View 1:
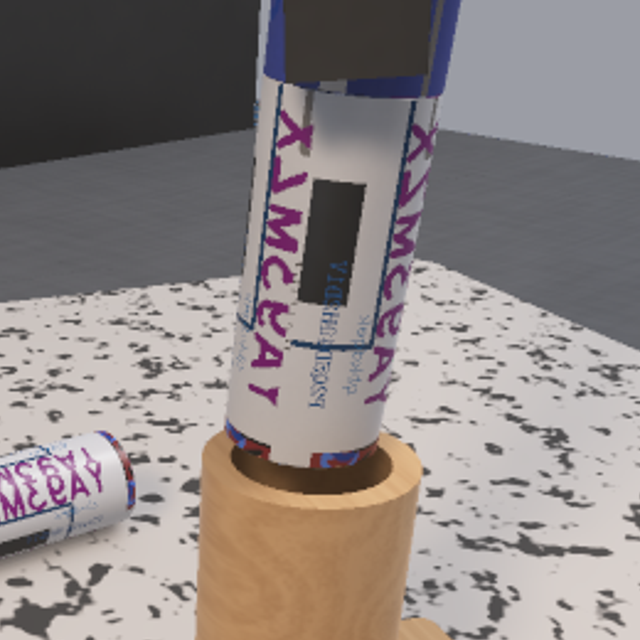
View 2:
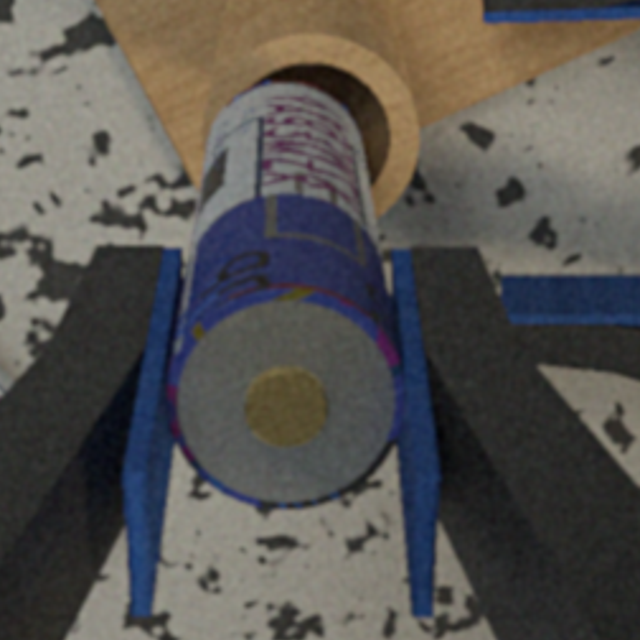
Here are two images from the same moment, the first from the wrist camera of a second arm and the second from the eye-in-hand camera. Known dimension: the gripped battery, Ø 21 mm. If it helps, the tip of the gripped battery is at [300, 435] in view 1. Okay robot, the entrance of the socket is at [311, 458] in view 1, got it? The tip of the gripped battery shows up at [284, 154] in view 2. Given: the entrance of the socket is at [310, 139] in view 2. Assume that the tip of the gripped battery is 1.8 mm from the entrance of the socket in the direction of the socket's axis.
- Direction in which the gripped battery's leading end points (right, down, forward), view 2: [-0.01, -0.21, 0.98]
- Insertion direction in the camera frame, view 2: [0.00, -0.26, 0.96]

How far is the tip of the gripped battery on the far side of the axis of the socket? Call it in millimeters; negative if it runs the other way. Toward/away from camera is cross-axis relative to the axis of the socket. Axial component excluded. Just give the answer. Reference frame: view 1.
3.4

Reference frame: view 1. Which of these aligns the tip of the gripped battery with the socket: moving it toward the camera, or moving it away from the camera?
Toward
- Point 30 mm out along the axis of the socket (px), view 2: [311, 231]

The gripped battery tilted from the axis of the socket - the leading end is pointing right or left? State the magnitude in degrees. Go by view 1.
Left, 3°
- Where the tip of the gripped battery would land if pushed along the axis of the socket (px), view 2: [284, 150]
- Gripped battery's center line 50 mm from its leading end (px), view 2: [285, 308]
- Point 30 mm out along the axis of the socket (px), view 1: [331, 233]
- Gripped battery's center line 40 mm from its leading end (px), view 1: [346, 128]
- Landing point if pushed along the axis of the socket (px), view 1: [299, 447]

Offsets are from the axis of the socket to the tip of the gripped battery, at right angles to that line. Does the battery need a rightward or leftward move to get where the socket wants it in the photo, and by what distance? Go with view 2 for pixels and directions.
Rightward, 3.5 mm

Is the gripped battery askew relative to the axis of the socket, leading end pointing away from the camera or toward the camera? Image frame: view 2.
Away

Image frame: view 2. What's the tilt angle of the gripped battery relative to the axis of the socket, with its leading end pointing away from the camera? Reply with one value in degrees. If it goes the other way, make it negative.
3
